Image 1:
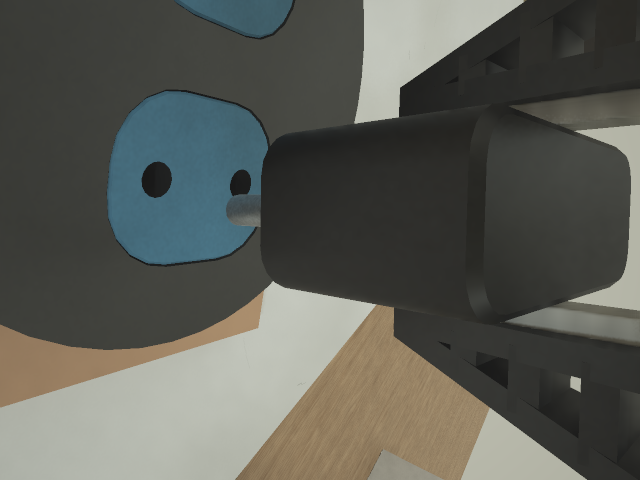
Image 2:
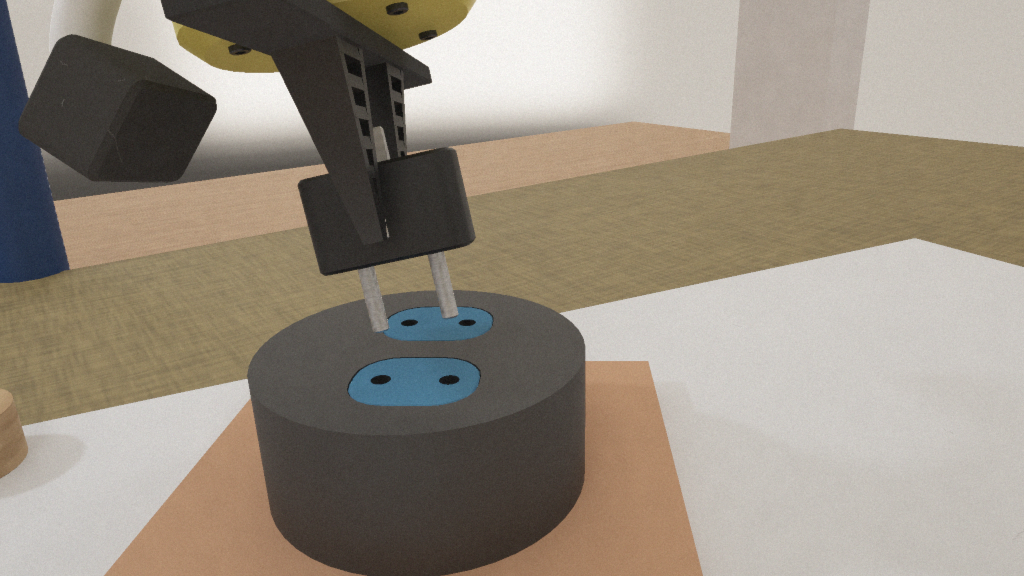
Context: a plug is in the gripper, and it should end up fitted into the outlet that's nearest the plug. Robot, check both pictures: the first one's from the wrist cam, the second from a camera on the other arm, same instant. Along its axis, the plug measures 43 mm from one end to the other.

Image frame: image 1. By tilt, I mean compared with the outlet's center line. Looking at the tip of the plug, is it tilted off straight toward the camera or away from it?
Away
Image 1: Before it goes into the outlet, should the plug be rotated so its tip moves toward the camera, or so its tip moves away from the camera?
It should be rotated so its tip moves toward the camera.
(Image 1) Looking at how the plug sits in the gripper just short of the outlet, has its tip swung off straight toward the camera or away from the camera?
Its tip has swung 13° away from the camera.
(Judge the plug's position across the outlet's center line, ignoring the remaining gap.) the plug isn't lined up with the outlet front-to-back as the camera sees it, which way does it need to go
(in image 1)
forward, toward the camera
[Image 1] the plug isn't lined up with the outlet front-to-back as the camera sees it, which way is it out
back, away from the camera
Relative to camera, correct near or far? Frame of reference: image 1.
Near
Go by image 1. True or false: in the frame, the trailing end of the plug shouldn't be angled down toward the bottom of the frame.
False
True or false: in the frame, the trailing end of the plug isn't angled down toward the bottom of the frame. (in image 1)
True
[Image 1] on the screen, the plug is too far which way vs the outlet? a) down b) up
a
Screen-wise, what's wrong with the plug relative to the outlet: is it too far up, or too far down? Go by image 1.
It's too far down on the screen.
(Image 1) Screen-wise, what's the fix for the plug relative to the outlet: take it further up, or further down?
Take it further up on the screen.
